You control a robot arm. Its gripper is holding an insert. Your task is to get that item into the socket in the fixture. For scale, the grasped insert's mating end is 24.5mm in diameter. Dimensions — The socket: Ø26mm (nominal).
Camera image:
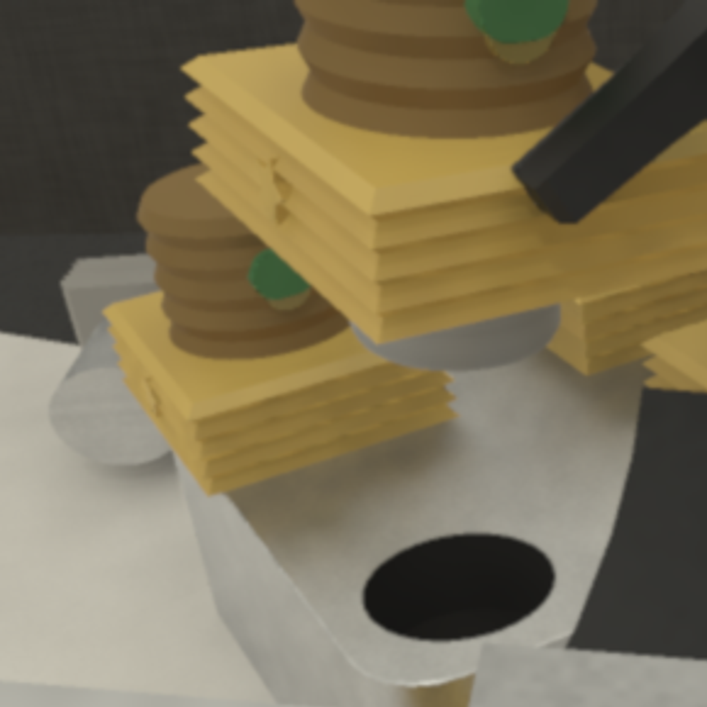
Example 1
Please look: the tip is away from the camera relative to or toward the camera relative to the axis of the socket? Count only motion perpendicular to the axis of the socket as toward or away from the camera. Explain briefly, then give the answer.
Tip at [456, 326], socket at [458, 584]
Gap along the axis ≈ 38.3 mm
Pushed straight in, it lands at [495, 594]
Its miss has a component of 15.6 px toward the camera
Scale that way ≈ 4.15 px/mm
Offset = 15.6 / 4.15 = 3.8 mm
Final answer: Toward
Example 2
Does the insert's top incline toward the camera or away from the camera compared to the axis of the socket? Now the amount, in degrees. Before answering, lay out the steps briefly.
Tip at [456, 326]
30 mm back along its center line: [448, 65]
If it were straight, that would be at [418, 64]
The difference has a component of 2.4 px toward the camera
At about 2.52 px/mm, that's 2.4 / 2.52 = 1.0 mm
Its top leans asin(1.0 / 30) = 2° that way, so its tip points away from the camera
Final answer: Toward, 2°
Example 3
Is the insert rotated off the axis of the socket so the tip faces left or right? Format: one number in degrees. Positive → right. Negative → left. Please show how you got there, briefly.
Tip at [456, 326]
30 mm back along its center line: [448, 65]
If it were straight, that would be at [418, 64]
The difference has a component of 29.7 px right
At about 9.46 px/mm, that's 29.7 / 9.46 = 3.1 mm
Its top leans asin(3.1 / 30) = 6° that way, so its tip points left
Final answer: -6
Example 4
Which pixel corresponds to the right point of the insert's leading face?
[554, 322]
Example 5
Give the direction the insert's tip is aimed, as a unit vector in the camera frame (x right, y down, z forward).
[-0.04, 0.81, 0.58]
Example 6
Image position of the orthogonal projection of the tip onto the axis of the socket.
[415, 318]
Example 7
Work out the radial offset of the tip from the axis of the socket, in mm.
5.9 mm
